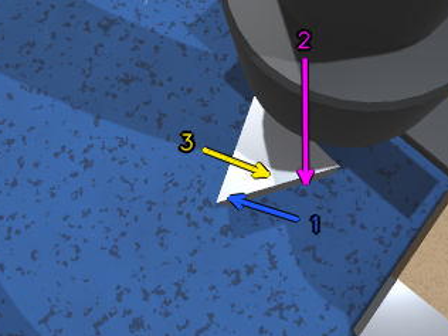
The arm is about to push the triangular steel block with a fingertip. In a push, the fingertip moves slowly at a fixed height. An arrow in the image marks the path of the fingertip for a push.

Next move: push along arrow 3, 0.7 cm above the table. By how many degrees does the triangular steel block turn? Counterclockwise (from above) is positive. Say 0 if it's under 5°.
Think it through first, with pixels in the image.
The push goes from (204, 150) to (266, 174).
In the image, it goes mostly right.
The center of mass is at (273, 155).
The push's line passes below the center of mass.
Pushing right, below the center of mass, turns it counterclockwise.
Answer: 53
